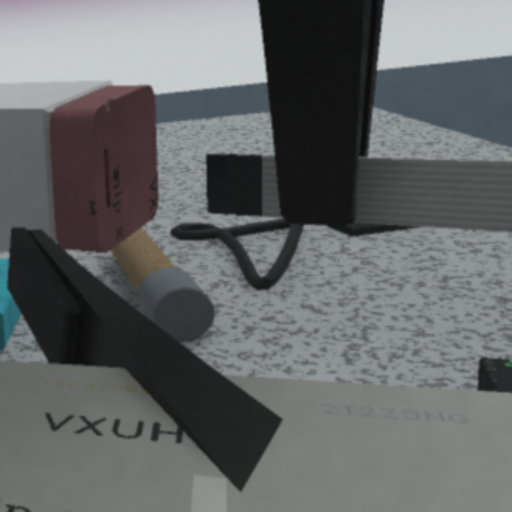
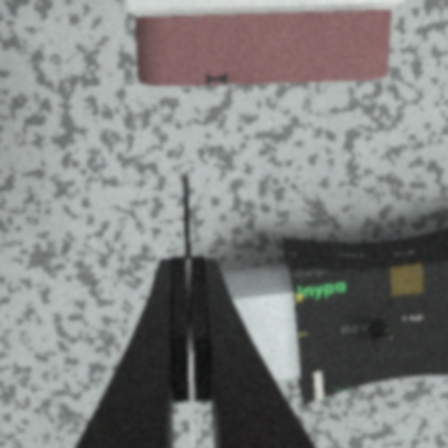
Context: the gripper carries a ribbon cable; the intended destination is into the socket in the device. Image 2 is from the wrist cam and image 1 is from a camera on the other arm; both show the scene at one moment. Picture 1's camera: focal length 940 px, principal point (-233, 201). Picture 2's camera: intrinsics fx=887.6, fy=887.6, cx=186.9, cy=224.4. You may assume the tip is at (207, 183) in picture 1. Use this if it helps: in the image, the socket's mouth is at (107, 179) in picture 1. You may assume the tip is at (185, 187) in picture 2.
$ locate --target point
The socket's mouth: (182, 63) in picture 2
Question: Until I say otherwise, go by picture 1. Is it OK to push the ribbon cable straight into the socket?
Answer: Yes. It's lined up and straight, so slide it straight in.
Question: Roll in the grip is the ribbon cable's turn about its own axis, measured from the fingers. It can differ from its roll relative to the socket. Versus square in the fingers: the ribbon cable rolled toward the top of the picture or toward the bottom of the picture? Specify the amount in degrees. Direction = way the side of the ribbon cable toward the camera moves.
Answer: 0°
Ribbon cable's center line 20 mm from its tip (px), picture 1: (322, 188)
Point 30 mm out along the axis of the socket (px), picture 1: (262, 185)
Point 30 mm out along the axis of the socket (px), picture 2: (187, 244)
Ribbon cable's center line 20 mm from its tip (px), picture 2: (189, 299)
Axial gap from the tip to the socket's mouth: 20.0 mm
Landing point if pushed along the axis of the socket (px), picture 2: (182, 63)
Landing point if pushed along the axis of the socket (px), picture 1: (107, 179)
